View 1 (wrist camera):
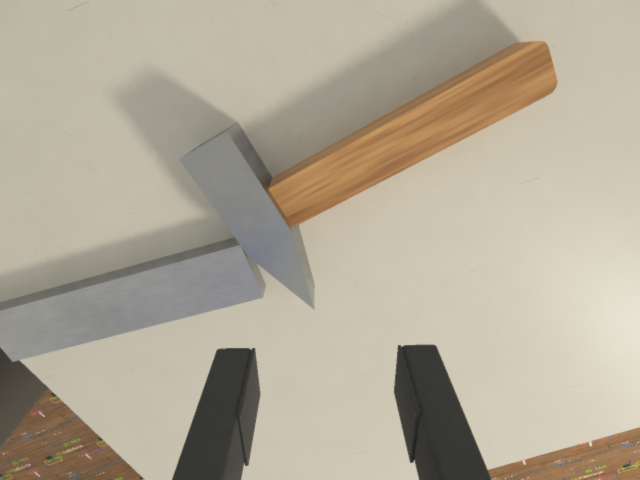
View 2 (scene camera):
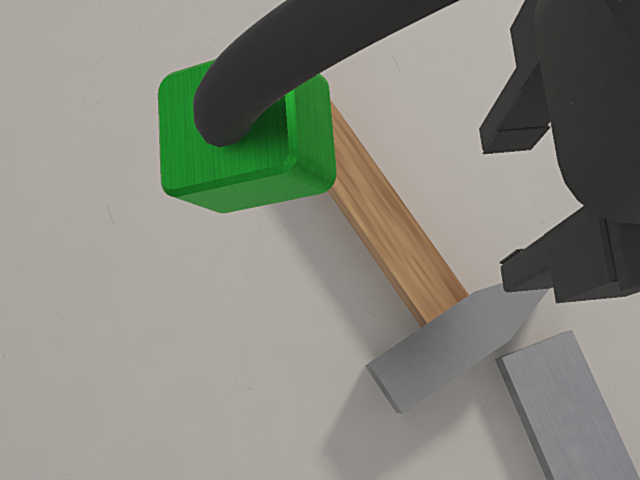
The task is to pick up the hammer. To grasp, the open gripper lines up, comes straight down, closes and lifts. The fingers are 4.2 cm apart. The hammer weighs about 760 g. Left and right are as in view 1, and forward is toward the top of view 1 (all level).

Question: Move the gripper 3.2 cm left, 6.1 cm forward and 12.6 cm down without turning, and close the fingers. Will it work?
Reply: No

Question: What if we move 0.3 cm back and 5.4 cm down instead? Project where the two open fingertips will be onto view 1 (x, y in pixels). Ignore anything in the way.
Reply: (275, 285) and (372, 283)

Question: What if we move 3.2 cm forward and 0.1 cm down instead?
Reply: (250, 280) and (404, 277)

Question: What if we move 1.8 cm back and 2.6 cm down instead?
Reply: (270, 356) and (379, 354)

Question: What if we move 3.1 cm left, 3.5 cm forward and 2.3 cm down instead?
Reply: (164, 236) and (295, 233)
